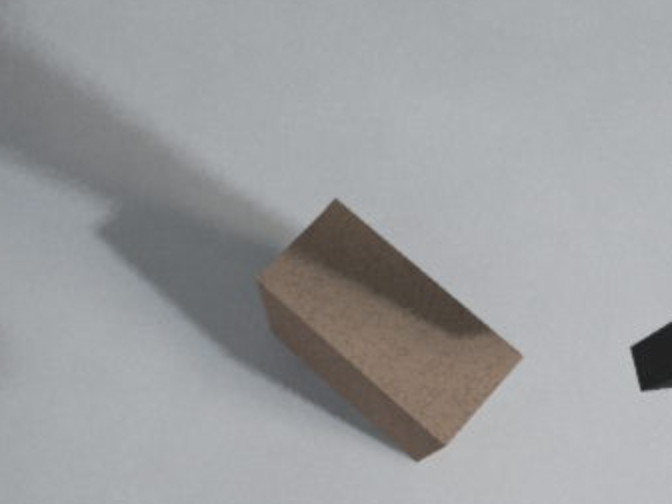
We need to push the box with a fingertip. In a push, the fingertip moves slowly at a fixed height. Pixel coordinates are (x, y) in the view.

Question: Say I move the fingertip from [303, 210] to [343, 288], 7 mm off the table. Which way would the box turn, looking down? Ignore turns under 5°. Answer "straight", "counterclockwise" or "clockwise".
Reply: straight
